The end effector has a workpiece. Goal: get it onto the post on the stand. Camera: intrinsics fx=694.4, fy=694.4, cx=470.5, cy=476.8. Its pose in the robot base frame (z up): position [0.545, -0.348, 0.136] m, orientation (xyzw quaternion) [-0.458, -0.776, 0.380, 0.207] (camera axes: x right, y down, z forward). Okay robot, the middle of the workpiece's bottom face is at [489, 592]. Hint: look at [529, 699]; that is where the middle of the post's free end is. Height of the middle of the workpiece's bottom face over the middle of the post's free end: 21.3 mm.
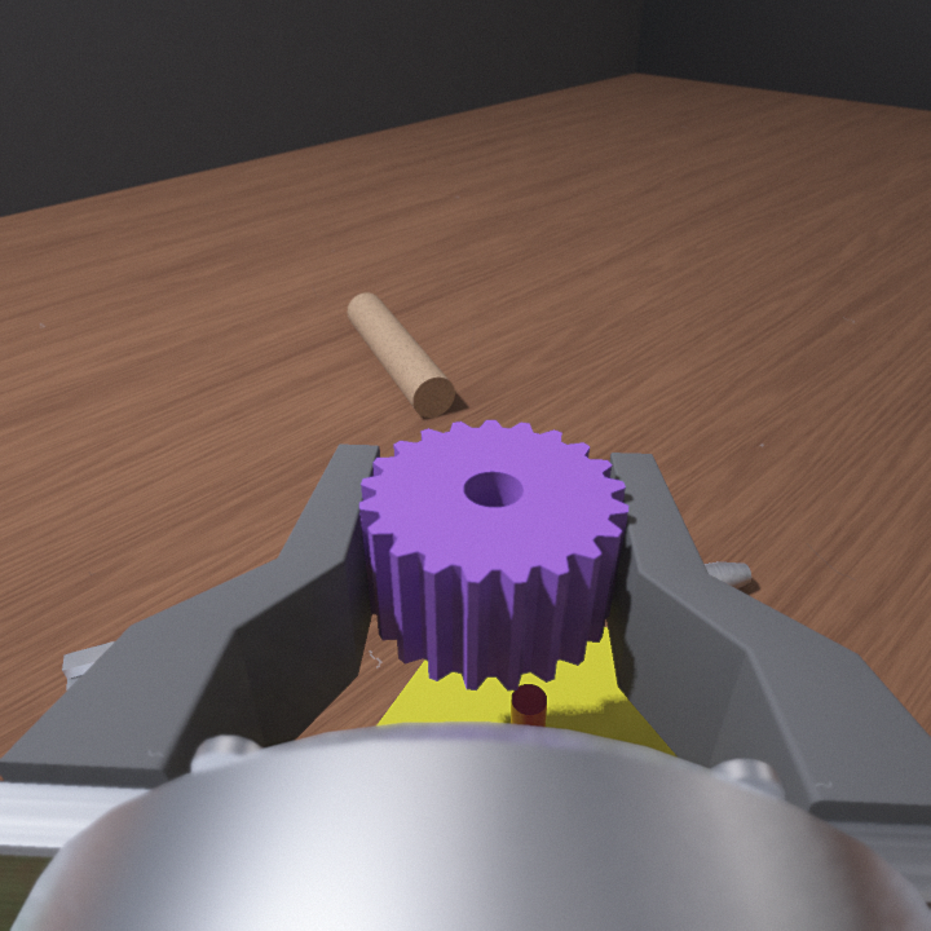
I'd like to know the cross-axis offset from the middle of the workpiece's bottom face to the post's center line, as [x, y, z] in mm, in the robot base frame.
[0.6, 7.4, 0.0]
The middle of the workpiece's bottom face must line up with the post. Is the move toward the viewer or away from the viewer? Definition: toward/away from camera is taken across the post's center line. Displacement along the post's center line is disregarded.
Toward
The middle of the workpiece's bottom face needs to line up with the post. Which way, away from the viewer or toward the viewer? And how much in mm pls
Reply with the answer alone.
Toward, 4 mm
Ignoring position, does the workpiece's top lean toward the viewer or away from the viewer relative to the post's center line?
Away
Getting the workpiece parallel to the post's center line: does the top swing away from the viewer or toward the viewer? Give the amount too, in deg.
Toward, 3°
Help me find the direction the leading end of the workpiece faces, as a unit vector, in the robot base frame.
[0.06, -0.01, -1.00]
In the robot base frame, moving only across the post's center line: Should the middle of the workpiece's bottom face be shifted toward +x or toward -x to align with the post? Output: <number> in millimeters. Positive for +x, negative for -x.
+1
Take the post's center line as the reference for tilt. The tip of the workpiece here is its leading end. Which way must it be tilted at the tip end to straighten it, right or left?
right
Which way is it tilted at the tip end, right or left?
left
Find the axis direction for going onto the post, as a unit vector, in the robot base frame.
[0.00, 0.00, -1.00]
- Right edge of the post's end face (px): [547, 699]
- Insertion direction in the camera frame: [0.03, 0.78, 0.63]
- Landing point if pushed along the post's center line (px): [491, 678]
